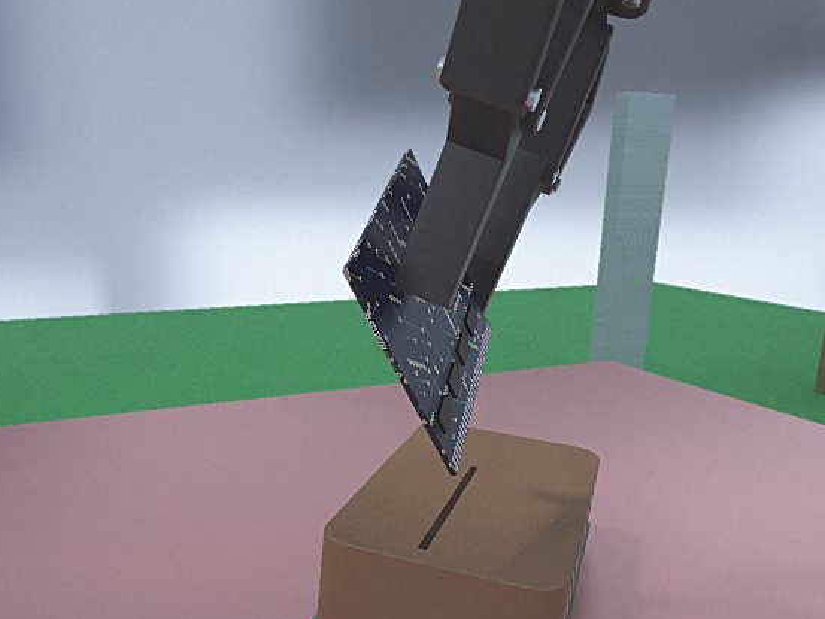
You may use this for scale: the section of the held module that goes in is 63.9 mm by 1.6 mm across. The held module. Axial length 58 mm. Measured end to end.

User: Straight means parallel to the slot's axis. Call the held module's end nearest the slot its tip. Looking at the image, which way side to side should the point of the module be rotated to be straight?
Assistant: Left
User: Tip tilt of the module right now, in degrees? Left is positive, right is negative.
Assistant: -28°
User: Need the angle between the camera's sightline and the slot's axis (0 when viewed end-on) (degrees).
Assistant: 67°
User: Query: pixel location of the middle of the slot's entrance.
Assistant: [451, 503]
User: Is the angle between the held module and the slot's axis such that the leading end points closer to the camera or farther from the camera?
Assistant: farther
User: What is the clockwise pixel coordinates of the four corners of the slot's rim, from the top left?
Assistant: [470, 466], [478, 467], [426, 549], [417, 547]
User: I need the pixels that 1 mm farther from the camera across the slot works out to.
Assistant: 1.4
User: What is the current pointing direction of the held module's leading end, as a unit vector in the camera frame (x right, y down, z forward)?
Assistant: [0.44, 0.75, 0.49]
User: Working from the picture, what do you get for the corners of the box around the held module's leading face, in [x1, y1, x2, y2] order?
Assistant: [451, 332, 492, 473]
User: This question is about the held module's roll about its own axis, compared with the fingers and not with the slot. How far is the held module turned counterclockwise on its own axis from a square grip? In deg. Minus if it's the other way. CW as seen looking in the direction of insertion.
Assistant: -13
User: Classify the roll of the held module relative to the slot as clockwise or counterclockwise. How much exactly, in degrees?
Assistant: 0°
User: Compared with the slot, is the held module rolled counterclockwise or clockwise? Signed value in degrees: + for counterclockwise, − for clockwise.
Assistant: 0
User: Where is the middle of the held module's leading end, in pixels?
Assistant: [474, 396]
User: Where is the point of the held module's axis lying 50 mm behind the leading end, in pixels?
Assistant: [395, 233]
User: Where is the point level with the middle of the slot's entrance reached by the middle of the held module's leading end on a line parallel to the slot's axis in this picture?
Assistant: [458, 507]
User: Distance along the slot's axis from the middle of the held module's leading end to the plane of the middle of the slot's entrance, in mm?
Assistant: 32.2 mm
